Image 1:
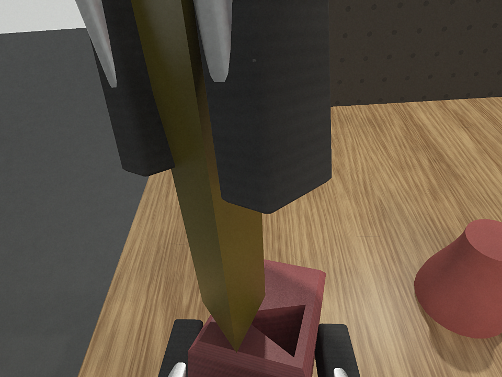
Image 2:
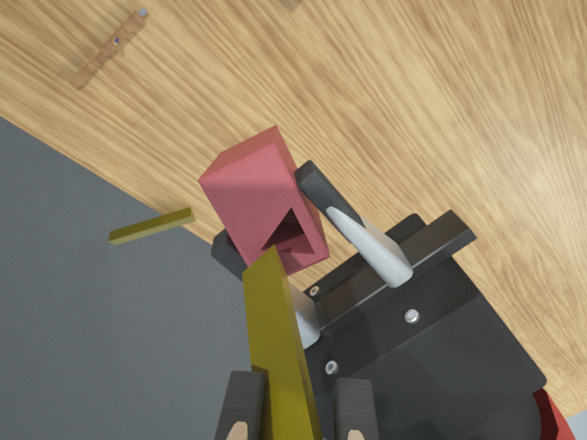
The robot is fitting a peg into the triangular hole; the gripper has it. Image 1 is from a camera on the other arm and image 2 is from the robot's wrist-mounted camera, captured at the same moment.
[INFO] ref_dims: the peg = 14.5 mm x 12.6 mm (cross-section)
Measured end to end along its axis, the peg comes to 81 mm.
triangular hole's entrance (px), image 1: [278, 323]
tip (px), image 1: [234, 315]
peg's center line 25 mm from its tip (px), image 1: [223, 235]
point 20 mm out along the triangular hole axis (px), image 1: [285, 244]
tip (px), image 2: [267, 264]
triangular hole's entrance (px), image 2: [288, 237]
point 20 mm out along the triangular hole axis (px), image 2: [290, 267]
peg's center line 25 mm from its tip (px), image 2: [279, 332]
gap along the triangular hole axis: 2.8 mm
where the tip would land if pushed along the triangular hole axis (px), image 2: [268, 260]
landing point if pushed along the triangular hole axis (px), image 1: [234, 325]
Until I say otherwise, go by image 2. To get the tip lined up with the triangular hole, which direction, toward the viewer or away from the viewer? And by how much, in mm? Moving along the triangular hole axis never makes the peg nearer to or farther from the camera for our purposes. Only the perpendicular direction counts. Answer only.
7.9 mm toward
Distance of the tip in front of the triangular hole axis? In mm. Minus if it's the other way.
-7.9
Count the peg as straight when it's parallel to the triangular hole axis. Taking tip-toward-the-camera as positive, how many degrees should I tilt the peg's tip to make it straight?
-17.5 degrees
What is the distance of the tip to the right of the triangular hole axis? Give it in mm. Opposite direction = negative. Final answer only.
-6.2
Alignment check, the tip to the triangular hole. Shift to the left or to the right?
right
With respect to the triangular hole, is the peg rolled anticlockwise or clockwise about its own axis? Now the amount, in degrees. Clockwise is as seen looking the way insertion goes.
9.0° clockwise
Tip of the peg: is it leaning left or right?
Left.
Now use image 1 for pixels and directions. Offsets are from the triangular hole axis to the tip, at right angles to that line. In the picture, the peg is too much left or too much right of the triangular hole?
Too much left
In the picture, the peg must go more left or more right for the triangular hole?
More right
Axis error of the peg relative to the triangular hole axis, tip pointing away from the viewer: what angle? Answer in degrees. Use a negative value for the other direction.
19.2
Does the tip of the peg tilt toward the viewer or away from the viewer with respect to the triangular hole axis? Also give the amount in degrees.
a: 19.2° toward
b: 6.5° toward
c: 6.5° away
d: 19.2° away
d
